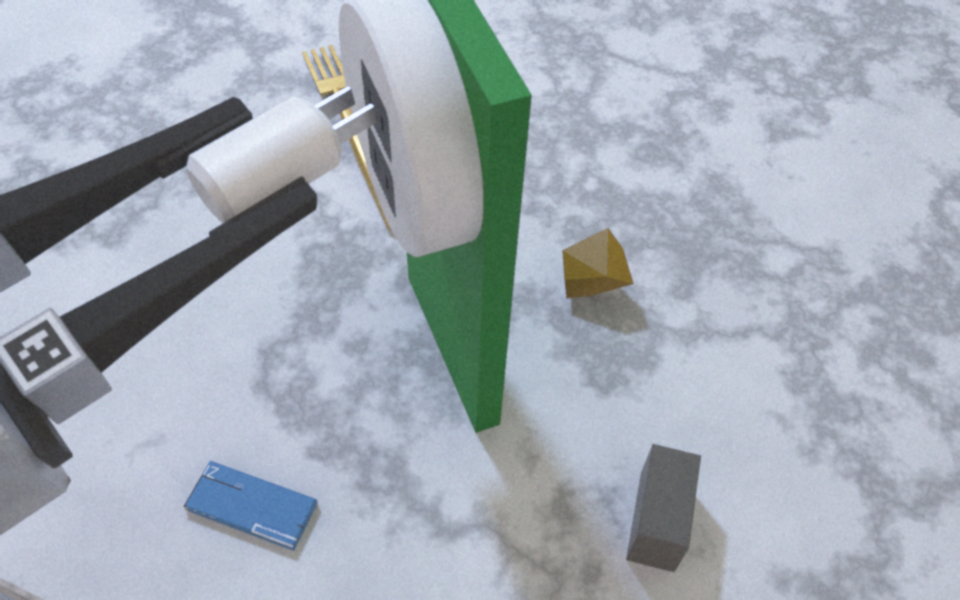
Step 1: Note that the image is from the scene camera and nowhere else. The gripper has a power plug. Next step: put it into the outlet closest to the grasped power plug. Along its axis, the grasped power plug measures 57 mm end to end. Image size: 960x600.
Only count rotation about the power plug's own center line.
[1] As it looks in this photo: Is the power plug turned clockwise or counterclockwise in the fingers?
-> Counterclockwise
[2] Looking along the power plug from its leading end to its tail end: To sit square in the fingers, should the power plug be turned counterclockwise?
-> Yes
